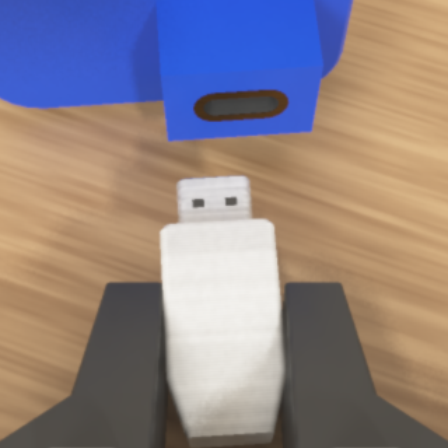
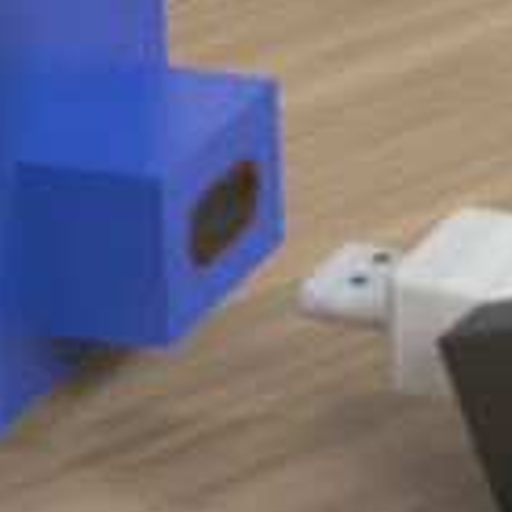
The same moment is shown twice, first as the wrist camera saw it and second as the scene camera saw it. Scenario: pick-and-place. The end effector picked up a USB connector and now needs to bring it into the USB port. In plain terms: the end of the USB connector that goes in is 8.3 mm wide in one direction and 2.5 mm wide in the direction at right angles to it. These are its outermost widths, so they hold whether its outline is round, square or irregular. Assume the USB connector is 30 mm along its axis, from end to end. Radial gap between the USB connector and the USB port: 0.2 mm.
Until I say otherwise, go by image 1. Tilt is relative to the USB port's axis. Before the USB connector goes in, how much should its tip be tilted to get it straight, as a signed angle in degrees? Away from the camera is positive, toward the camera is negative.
+2°

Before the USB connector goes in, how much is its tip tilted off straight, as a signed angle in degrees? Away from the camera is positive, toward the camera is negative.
-2°

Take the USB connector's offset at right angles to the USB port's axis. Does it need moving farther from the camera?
No.

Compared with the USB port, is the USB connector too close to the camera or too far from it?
Too far

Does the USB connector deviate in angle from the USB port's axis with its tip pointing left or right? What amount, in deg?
right, 1°

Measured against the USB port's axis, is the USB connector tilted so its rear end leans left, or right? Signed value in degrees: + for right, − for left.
-1
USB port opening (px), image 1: (241, 105)
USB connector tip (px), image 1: (213, 181)
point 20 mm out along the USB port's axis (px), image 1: (257, 263)
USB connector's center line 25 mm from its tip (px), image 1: (227, 394)
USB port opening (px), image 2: (224, 211)
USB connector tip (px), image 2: (321, 278)
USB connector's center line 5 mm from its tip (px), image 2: (394, 291)
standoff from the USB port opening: 8 mm
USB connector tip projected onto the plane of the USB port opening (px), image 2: (200, 263)
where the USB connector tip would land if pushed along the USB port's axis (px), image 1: (207, 118)

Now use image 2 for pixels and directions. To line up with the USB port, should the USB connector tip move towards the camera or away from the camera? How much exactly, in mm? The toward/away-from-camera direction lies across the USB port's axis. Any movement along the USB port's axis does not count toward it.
away, 3 mm

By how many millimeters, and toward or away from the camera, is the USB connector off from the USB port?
3 mm toward the camera.
